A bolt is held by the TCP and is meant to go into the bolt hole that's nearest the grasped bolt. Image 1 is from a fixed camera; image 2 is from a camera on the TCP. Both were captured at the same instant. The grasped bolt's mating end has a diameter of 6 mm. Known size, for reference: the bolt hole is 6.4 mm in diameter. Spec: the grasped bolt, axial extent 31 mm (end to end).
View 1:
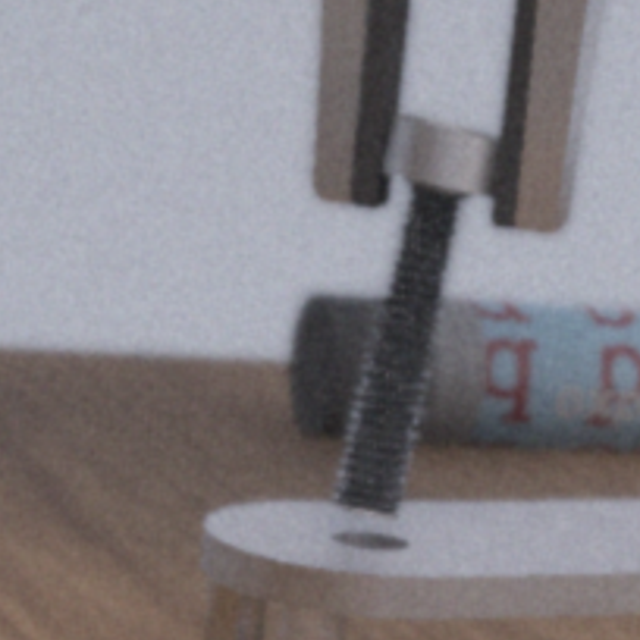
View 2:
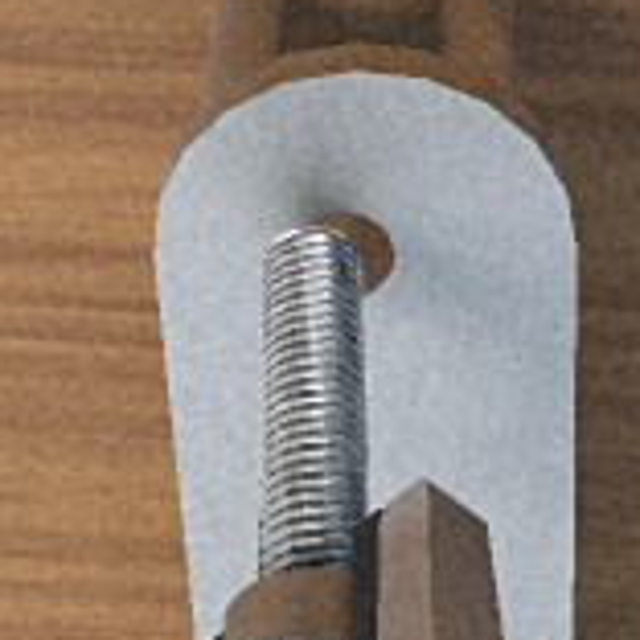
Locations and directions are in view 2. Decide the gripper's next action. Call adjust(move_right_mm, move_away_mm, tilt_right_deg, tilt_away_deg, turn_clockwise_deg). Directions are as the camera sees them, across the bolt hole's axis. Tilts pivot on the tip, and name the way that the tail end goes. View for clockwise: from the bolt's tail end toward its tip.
adjust(1.8, 1.5, -2, -9, 0)
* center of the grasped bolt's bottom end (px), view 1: [364, 512]
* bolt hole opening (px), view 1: [371, 540]
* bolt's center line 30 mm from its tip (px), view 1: [449, 141]
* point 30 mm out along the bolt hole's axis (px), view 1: [408, 168]
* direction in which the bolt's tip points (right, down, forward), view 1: [-0.23, 0.96, 0.14]
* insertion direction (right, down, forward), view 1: [-0.12, 0.96, 0.25]
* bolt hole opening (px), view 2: [342, 255]
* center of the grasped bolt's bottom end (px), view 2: [312, 259]
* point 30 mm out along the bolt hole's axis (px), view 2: [330, 605]
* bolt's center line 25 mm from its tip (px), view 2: [315, 602]
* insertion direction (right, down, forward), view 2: [0.06, -0.51, 0.86]
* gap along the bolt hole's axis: 2.8 mm
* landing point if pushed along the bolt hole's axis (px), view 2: [313, 233]
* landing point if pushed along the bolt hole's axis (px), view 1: [361, 546]
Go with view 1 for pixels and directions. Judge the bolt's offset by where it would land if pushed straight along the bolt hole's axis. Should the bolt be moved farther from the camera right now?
Yes
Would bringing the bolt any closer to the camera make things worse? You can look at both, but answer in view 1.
Yes
